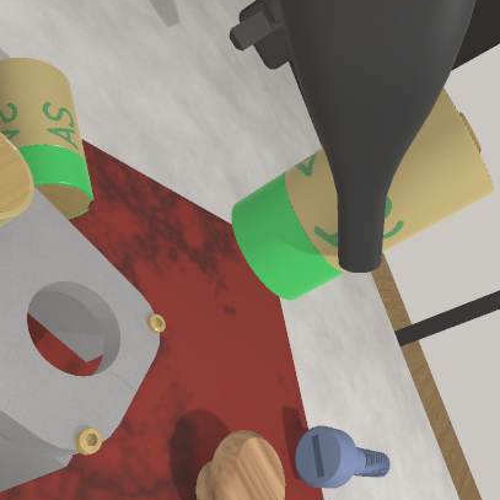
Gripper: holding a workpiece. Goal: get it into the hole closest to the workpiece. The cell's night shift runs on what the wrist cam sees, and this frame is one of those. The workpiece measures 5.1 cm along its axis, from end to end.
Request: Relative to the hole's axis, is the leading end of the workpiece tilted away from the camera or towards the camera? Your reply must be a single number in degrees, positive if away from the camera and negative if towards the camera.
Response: -2
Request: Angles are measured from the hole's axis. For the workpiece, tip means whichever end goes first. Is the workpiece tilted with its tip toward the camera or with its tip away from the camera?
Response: It's tilted 2° with its tip toward the camera.
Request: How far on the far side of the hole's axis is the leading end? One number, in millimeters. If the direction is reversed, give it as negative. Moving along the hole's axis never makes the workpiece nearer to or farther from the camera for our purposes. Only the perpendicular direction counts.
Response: 2.9
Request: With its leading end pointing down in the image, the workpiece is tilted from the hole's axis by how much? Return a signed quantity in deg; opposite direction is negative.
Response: 4
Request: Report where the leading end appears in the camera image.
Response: [267, 251]
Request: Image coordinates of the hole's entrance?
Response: [78, 327]
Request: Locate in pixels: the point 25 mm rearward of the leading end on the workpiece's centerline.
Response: [359, 197]
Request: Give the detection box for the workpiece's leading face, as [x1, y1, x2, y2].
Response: [230, 202, 300, 301]
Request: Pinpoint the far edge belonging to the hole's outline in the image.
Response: [112, 310]
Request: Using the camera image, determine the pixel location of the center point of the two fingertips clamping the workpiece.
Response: [357, 212]
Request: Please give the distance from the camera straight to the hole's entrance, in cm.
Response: 14.3 cm
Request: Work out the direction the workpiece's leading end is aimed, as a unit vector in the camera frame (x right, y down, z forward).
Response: [-0.85, 0.45, 0.29]
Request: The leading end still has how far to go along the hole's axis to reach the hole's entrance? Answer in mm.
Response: 57.8 mm
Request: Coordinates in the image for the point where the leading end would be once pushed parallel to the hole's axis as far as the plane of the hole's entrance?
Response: [94, 337]
